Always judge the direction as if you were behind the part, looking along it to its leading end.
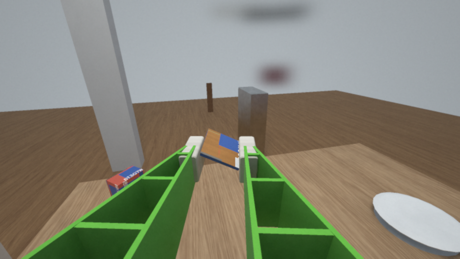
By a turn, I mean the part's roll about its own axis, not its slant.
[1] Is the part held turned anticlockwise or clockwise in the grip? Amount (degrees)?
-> 25° clockwise

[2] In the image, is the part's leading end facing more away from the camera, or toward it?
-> Away
